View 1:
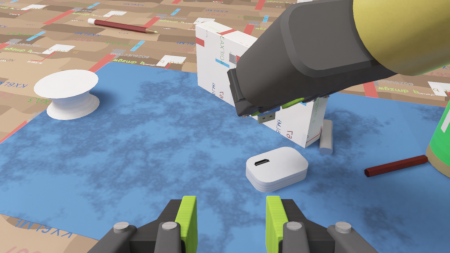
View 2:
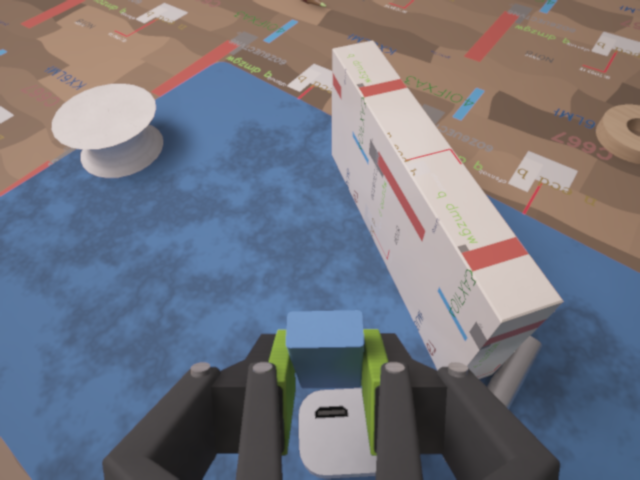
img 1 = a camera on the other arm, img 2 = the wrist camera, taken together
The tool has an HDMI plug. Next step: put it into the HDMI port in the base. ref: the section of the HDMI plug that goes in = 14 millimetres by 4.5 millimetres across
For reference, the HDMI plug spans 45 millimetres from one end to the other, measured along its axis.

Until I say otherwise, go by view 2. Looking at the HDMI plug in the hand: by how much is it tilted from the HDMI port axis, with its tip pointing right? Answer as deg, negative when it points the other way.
+3
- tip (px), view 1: (265, 120)
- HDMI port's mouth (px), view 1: (261, 162)
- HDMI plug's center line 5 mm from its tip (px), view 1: (266, 115)
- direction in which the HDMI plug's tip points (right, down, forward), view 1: [0.03, 0.80, 0.60]
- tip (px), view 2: (331, 381)
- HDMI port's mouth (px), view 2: (331, 411)
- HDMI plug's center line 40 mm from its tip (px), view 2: (325, 336)
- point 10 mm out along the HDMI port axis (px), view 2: (331, 406)
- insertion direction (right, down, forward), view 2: [0.02, 0.57, 0.82]
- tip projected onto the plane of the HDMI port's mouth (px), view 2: (331, 412)
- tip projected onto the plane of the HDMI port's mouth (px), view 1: (261, 162)
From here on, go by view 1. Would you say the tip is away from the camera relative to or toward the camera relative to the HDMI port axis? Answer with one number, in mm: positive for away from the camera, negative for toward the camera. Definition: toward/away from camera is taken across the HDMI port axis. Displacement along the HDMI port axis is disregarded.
0.0
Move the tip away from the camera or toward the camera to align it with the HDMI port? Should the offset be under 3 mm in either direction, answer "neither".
neither
